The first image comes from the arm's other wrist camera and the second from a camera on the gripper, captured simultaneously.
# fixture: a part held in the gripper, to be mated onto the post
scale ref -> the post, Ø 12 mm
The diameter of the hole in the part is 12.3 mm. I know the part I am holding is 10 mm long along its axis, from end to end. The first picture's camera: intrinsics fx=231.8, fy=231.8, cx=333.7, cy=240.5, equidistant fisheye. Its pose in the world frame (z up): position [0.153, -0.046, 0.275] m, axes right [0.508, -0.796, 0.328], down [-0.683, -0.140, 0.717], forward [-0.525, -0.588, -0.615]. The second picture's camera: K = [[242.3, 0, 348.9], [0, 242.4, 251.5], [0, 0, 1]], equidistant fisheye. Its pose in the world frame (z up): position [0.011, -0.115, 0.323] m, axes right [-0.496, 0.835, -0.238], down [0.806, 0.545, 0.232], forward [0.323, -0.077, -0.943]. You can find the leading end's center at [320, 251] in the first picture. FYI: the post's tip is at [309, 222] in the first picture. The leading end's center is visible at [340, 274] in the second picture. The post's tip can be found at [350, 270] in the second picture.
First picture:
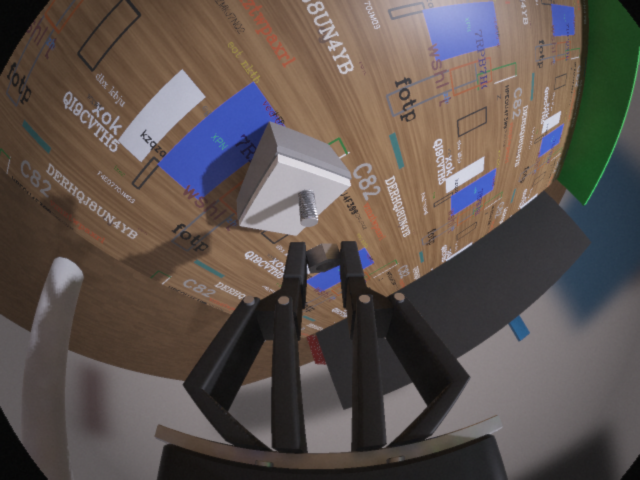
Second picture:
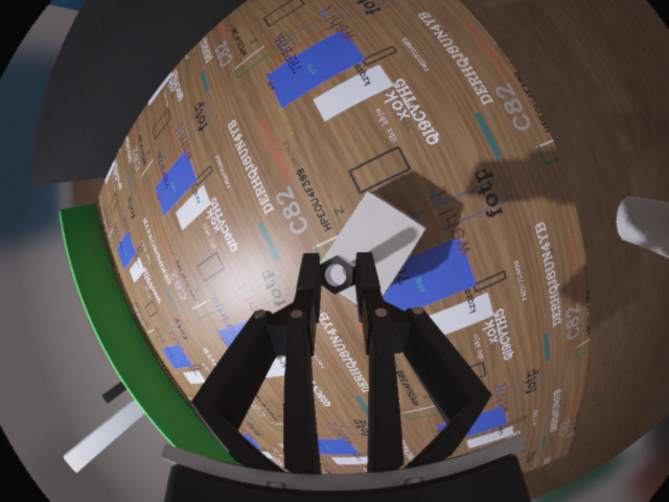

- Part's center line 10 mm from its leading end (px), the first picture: [325, 266]
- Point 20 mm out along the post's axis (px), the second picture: [348, 271]
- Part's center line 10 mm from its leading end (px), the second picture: [335, 275]
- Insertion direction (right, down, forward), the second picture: [0.07, 0.03, 1.00]
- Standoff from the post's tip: 21 mm
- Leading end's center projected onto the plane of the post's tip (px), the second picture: [343, 272]
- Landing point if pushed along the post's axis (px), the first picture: [316, 220]

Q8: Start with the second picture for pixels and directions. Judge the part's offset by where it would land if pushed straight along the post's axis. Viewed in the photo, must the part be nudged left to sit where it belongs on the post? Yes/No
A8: No

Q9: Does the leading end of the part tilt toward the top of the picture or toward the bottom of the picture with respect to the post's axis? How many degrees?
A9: 0 degrees

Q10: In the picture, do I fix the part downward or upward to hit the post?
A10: Fix it upward in the picture.

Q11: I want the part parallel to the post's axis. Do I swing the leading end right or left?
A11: Left

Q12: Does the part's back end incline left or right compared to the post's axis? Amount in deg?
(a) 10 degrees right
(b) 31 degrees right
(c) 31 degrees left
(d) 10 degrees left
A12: d

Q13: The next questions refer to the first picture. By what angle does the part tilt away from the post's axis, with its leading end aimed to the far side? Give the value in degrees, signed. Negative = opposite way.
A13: 0
